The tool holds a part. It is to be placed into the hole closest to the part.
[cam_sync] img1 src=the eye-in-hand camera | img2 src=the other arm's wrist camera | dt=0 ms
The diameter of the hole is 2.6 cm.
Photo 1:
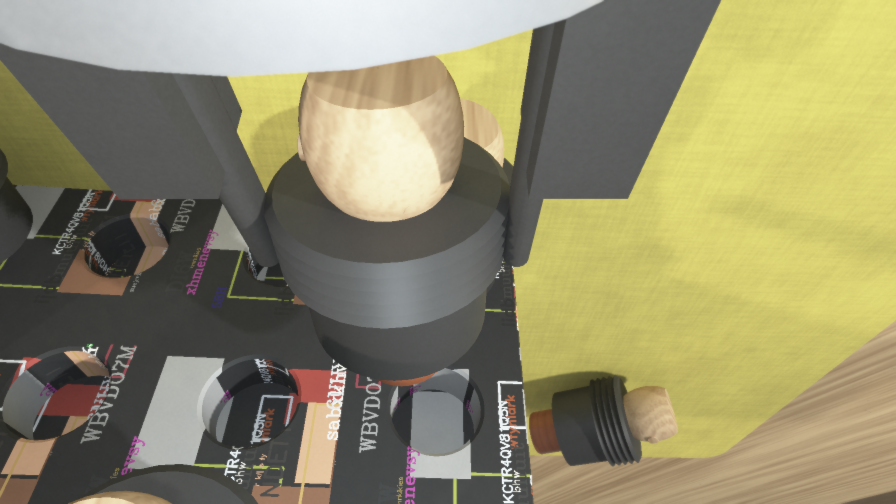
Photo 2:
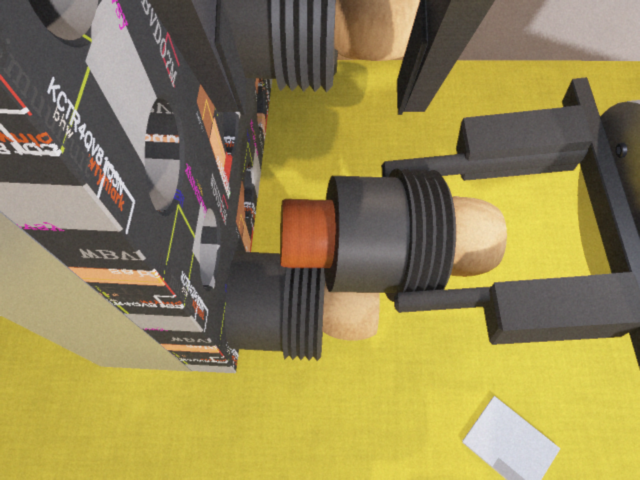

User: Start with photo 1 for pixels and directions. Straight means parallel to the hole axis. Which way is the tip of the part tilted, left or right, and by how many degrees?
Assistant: Right, 5.3 degrees
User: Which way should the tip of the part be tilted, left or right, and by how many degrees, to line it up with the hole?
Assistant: Left, 5.3 degrees
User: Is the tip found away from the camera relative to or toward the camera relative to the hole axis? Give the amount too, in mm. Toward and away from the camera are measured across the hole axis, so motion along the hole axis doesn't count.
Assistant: 5.8 mm away
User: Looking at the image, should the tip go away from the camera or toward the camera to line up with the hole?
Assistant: Toward
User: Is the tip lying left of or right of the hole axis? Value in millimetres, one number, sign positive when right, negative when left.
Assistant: -10.4
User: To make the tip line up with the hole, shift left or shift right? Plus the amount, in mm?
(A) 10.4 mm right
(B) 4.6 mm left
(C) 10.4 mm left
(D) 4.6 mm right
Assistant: A
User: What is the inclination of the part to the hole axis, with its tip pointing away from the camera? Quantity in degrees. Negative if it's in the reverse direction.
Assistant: -6.4
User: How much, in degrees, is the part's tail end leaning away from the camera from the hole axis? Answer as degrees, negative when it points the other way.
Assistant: +6.4
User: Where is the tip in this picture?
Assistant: (404, 348)
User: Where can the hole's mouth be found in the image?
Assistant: (436, 406)
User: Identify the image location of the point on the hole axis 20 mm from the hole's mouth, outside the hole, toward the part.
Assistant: (441, 375)
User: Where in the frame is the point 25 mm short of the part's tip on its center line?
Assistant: (397, 284)
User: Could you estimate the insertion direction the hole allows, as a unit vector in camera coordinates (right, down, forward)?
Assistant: [-0.09, 0.62, 0.78]
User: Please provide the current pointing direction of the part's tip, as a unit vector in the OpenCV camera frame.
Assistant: [0.00, 0.71, 0.70]
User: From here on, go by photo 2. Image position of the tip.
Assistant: (281, 232)
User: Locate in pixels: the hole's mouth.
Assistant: (211, 248)
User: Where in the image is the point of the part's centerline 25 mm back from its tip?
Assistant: (352, 234)
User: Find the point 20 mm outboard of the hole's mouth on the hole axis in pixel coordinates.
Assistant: (272, 251)
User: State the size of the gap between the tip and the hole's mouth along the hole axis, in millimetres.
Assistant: 21.6
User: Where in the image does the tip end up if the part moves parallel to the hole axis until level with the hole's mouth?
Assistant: (218, 229)
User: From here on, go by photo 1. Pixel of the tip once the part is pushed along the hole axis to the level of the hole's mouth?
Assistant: (402, 384)
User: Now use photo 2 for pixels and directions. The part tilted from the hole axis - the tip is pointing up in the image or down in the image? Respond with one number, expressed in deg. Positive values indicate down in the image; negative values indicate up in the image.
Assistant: +1.7
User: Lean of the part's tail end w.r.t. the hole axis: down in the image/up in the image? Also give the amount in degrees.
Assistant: 1.7 degrees up
